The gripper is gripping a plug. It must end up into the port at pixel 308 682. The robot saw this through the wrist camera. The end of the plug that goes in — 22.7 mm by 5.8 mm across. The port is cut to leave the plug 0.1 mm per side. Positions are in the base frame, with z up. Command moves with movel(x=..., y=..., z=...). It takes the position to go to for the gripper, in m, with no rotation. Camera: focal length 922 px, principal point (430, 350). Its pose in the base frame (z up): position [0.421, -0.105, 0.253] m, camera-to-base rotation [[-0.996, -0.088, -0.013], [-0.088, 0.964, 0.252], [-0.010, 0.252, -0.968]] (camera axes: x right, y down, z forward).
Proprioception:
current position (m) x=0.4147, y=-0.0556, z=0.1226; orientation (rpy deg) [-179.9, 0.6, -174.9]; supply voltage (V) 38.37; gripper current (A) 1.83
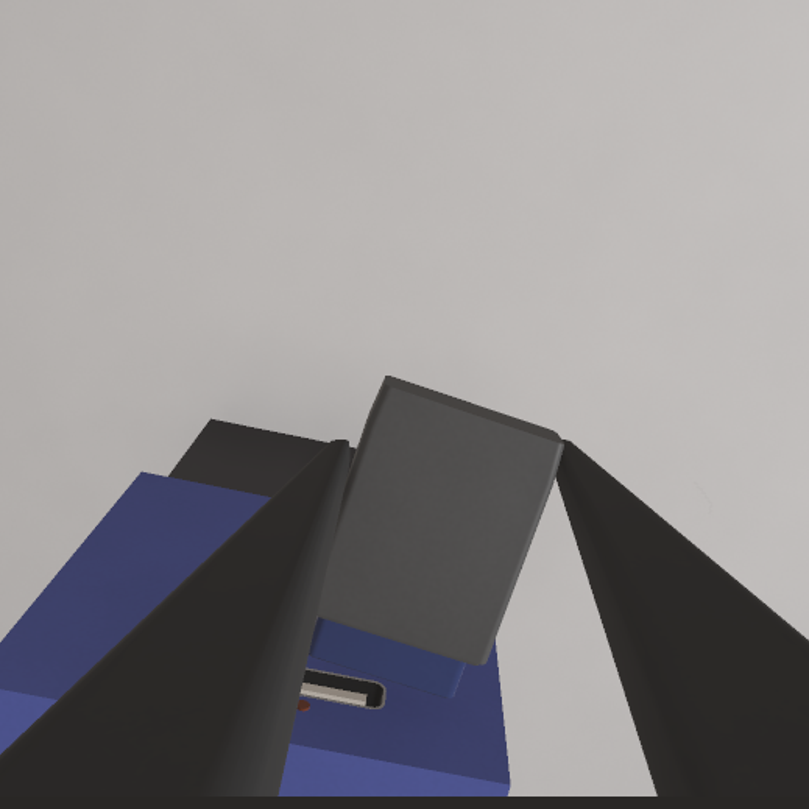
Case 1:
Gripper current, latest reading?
1.83 A
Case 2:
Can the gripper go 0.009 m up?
movel(x=0.4147, y=-0.0556, z=0.1316)
